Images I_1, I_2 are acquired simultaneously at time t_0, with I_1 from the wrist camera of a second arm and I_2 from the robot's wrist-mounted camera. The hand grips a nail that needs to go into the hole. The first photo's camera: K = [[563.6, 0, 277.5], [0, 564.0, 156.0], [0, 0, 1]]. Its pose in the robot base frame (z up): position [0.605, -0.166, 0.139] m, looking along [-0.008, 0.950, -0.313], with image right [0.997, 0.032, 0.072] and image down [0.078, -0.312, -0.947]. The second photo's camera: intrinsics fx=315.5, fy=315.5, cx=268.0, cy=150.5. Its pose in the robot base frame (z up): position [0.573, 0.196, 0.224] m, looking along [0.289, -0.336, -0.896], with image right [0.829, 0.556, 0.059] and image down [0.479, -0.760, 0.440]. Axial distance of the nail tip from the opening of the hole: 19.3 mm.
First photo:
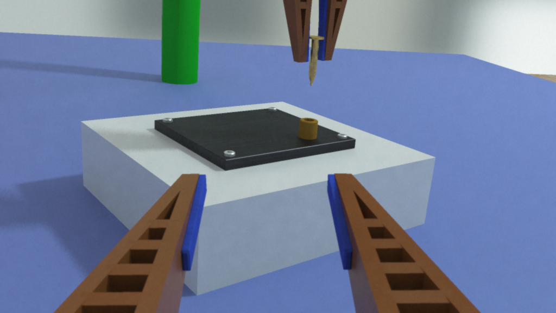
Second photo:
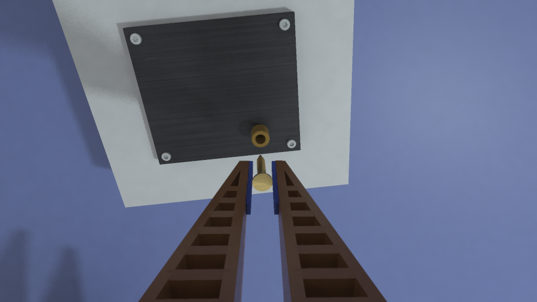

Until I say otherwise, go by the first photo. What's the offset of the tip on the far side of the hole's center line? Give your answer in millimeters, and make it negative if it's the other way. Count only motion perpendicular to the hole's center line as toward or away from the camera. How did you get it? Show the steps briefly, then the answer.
The first photo: tip at (311, 85), hole at (308, 119)
The second photo: tip at (260, 155), hole at (260, 139)
Let g be the gap along the axis, d the offset away from the first photo's camera, and s the offset to the right in the first photo
s ≈ -0.5 mm
In the first photo it looks 18.6 mm out along the axis: 0.97 g + 0.25 d = 18.6
In the second photo it looks 8.1 mm out along the axis: 0.41 g - 0.7 d + 0.59 s = 8.1
Solving: g = 19.3 mm, d = -0.7 mm
Answer: -0.7
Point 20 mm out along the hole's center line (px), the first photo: (312, 84)
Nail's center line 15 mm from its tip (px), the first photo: (313, 58)
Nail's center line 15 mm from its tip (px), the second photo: (261, 169)
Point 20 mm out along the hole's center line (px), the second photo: (261, 155)
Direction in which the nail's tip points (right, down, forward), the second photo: [-0.06, -0.44, 0.90]
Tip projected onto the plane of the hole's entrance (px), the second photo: (259, 139)
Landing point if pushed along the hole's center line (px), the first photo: (308, 120)
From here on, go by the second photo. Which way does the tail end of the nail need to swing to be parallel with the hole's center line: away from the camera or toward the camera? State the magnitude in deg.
0 degrees
